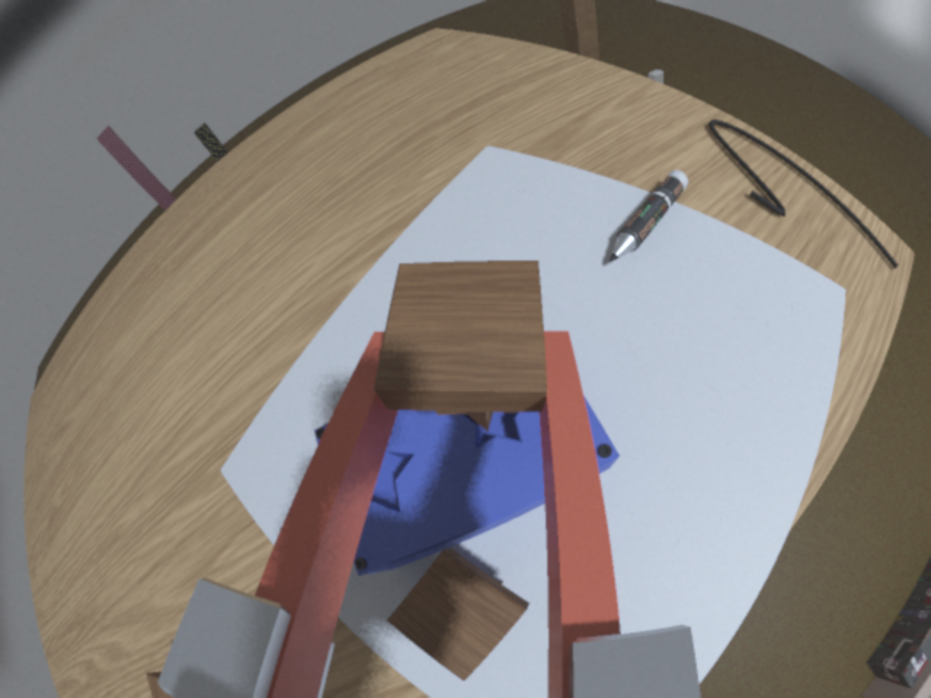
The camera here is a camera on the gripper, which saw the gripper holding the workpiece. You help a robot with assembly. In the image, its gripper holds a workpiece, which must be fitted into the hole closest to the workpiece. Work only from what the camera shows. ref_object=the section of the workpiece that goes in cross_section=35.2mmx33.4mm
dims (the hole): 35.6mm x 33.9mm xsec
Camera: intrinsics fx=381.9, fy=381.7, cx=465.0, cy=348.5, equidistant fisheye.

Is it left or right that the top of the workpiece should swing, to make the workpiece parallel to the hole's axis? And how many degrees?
Left, 9°
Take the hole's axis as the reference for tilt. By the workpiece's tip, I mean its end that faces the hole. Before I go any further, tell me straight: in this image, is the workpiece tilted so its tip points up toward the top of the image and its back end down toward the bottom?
No
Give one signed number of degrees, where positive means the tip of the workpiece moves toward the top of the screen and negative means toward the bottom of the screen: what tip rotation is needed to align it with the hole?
5
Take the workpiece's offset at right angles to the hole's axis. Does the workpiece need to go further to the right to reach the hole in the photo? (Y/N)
Y
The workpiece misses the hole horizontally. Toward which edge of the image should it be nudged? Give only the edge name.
right
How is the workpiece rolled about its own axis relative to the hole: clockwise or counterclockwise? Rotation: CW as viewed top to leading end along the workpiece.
Clockwise
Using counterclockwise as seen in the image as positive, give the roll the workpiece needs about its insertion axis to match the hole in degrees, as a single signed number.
26
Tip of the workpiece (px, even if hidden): (475, 392)
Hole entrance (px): (493, 414)
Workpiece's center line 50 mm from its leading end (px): (464, 323)
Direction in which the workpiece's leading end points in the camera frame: [0.09, 0.52, 0.85]
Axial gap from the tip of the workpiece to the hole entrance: 35.5 mm
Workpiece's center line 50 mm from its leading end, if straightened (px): (439, 337)
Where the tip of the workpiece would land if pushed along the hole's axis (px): (491, 416)
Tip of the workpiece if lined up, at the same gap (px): (478, 391)
